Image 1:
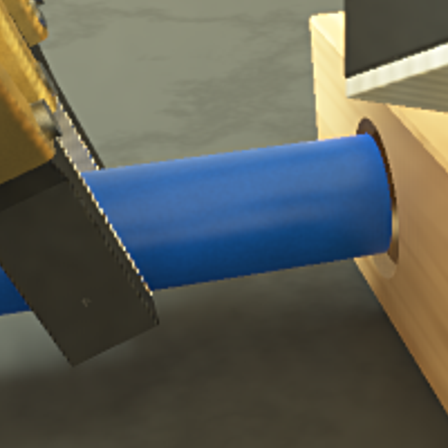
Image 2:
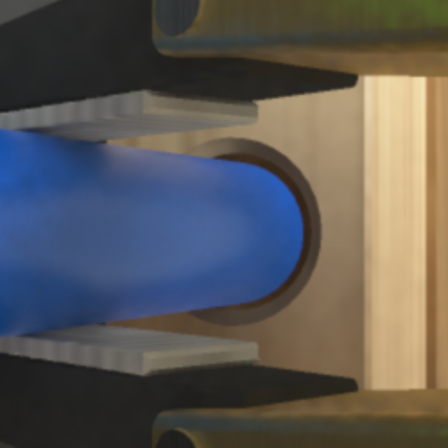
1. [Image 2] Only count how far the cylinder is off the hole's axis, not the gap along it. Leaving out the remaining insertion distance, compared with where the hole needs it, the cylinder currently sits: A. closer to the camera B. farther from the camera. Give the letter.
A
